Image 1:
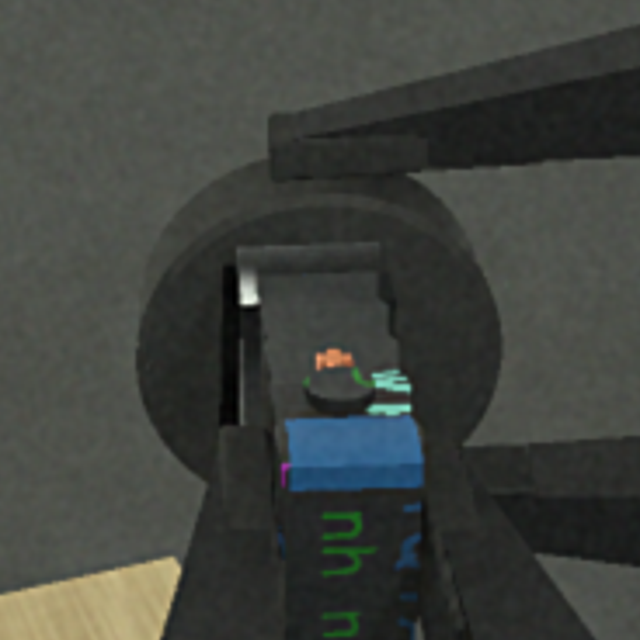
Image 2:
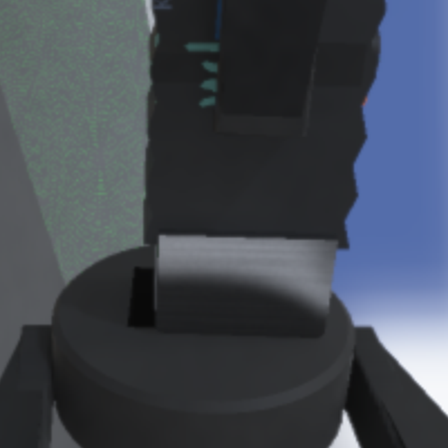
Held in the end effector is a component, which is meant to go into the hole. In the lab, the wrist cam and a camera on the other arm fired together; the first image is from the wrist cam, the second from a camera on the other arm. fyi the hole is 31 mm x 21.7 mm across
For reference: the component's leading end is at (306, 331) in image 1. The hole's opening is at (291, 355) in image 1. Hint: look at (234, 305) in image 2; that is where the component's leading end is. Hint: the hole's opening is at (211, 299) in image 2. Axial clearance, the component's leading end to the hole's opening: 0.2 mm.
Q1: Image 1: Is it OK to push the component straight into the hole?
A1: Not yet. Twist the component 3° clockwise, as seen from its rear end. Move the component 2.9 mm left and 3.9 mm to the far side. Then guide it straight in.
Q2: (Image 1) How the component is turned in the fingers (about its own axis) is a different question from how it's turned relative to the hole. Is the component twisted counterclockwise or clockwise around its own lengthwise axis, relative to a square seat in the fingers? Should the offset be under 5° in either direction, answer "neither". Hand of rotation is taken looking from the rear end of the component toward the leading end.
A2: neither
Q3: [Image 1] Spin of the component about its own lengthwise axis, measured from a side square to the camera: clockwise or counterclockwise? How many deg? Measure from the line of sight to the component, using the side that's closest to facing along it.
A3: 9° clockwise
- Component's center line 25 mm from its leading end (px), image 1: (321, 413)
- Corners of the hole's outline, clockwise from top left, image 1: (223, 263), (369, 264), (356, 441), (219, 440)
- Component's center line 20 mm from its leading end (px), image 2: (243, 211)
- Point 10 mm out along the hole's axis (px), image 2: (214, 254)
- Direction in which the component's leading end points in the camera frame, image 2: [0.00, 0.87, 0.50]
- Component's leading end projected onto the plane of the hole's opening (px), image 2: (234, 306)
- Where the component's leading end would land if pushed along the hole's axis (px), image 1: (306, 330)
